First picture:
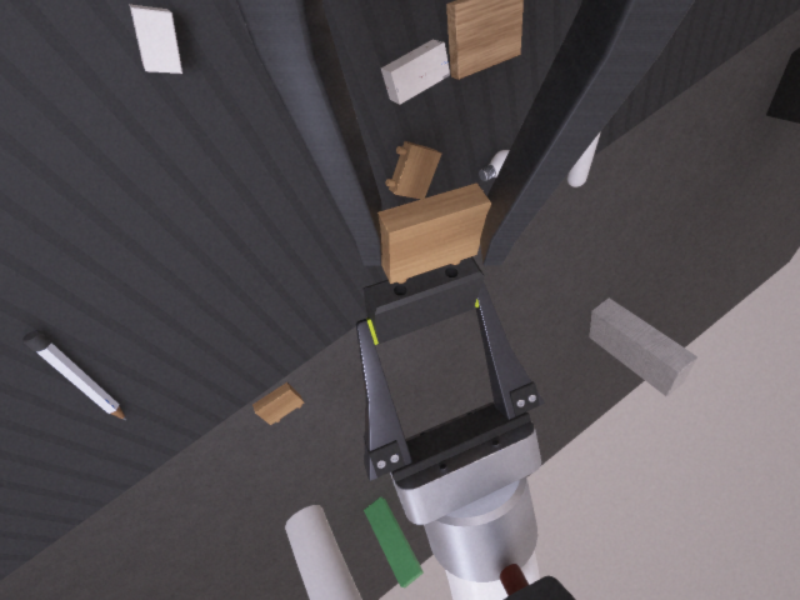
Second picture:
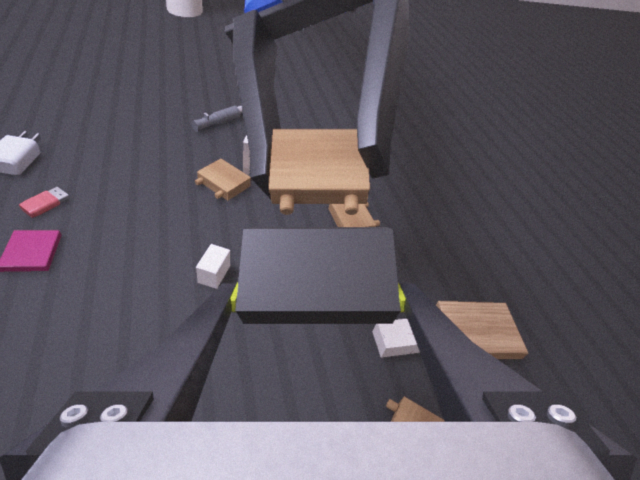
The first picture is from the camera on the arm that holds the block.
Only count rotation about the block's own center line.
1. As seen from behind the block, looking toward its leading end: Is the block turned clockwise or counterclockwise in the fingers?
Counterclockwise
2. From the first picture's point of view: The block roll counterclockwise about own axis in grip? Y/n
Yes
